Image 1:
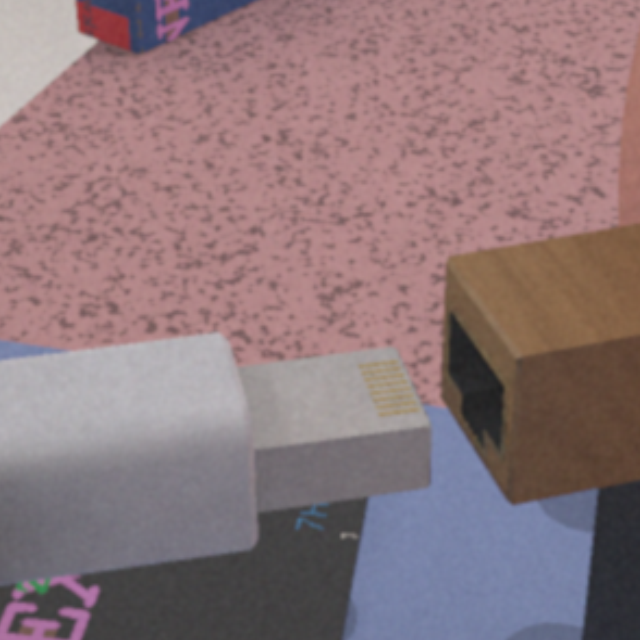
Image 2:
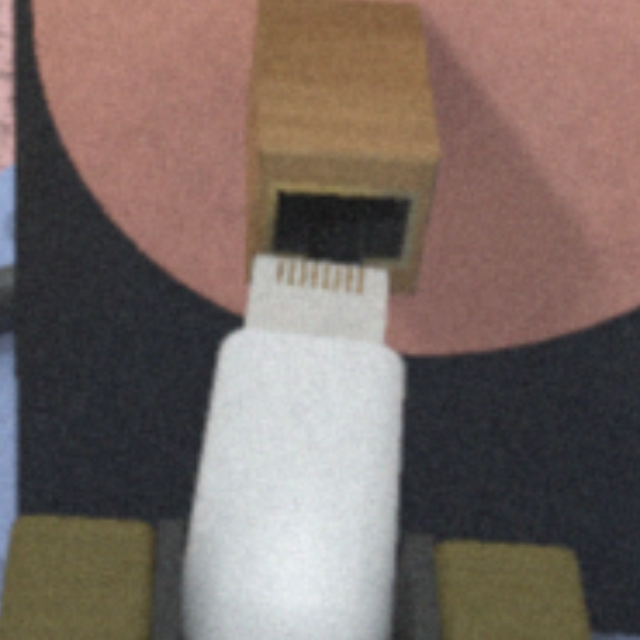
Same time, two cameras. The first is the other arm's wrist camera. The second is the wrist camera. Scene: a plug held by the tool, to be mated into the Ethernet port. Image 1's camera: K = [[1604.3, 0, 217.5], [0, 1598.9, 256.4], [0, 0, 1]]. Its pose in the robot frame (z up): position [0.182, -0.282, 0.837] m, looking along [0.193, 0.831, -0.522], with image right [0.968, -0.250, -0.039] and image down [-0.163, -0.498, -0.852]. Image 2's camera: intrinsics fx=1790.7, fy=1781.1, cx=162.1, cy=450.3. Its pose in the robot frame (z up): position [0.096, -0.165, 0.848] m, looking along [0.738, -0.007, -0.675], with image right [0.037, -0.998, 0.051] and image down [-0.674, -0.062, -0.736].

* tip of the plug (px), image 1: (413, 415)
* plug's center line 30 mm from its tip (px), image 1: (64, 462)
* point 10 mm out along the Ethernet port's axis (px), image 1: (362, 400)

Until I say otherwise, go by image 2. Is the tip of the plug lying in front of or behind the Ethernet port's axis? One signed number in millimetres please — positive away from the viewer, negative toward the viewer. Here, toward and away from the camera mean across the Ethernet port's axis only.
3.6

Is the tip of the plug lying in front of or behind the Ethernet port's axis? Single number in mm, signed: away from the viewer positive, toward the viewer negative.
3.6

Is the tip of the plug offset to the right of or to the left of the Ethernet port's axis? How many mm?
left, 2.3 mm

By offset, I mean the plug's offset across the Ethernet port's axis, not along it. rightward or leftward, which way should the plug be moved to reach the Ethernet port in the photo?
rightward
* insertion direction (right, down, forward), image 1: [0.97, -0.16, 0.19]
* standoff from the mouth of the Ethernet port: 4.8 mm
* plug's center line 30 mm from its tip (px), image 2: (292, 527)
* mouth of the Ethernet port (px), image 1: (475, 379)
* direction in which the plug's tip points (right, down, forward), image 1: [0.99, -0.12, 0.11]
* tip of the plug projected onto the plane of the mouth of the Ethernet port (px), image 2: (316, 259)
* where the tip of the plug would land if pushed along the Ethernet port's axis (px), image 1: (465, 405)
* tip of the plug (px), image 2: (317, 291)
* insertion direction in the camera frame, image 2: [0.04, -0.67, 0.74]
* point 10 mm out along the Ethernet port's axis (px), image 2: (344, 293)
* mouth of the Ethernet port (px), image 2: (340, 225)
